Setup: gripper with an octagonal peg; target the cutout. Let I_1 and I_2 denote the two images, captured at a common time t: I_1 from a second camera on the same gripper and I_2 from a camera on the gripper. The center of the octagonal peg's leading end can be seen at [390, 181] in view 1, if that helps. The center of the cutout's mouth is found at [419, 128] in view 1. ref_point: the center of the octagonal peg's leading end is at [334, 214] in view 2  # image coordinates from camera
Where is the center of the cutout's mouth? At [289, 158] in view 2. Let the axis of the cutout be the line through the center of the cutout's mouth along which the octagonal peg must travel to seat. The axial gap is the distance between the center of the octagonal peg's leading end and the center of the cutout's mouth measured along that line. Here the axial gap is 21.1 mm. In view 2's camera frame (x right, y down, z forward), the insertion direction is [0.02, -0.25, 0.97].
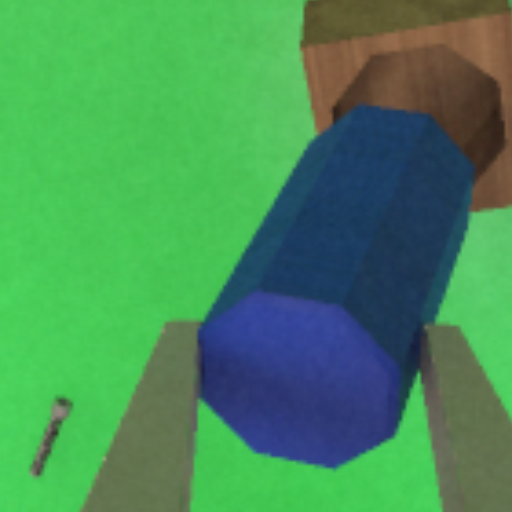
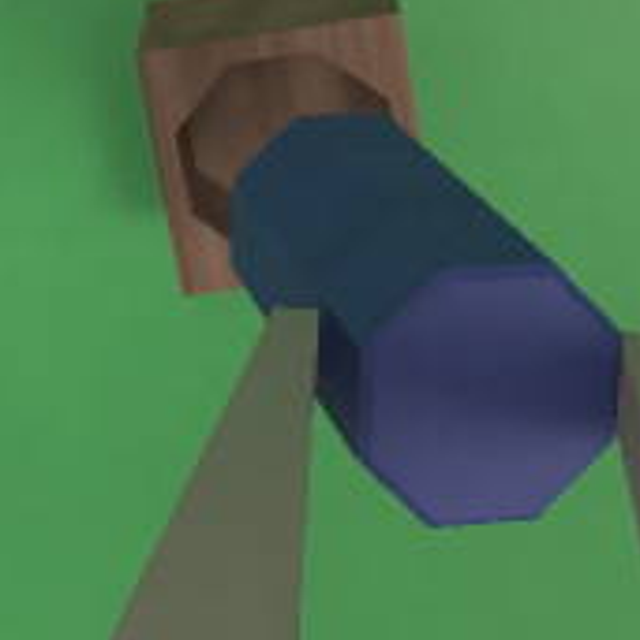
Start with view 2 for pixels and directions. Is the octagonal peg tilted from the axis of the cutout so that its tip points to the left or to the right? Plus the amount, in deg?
14° left
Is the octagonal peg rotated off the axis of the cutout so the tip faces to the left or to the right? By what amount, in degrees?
14° left
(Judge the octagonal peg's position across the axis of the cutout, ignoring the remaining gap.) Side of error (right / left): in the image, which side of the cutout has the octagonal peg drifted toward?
Right
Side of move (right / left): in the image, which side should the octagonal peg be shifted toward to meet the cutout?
Left
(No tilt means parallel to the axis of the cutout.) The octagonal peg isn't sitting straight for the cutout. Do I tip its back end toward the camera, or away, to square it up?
Away
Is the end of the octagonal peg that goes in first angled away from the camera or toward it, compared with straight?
away
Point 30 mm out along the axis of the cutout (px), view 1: [426, 203]
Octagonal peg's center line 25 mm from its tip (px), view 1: [354, 260]
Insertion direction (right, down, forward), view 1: [0.05, -0.54, 0.84]
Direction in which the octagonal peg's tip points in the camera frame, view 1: [0.29, -0.57, 0.77]
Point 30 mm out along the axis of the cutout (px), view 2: [291, 244]
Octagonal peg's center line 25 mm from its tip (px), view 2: [394, 284]
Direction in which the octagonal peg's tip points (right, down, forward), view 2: [-0.22, -0.18, 0.96]
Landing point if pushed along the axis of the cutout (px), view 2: [329, 156]
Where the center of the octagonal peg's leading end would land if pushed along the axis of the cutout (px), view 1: [388, 129]
